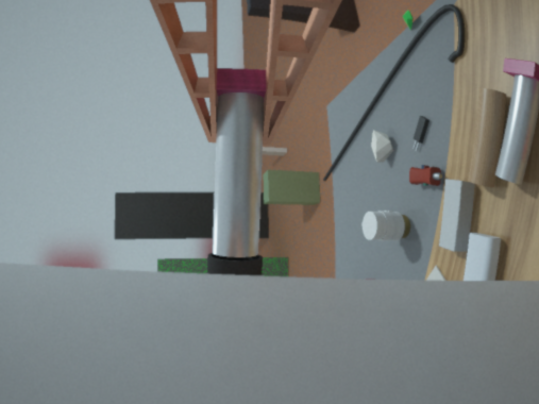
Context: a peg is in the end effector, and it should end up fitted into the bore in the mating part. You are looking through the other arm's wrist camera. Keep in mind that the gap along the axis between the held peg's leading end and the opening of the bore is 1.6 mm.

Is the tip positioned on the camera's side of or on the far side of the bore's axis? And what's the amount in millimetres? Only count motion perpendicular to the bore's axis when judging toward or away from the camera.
Unclear from this view: probably between 9.0 mm to the camera's side and 4.0 mm to the far side. A closer look or another angle would help.
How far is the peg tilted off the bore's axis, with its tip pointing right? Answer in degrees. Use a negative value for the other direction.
0.0
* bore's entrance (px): (235, 255)
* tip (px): (235, 252)
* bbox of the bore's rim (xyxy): [210, 251, 259, 260]
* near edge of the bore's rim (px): (235, 260)
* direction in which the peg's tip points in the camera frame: [-0.04, 0.98, 0.17]
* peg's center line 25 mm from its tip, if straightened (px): (237, 202)
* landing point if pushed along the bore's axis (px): (235, 255)
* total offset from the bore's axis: 0.0 mm
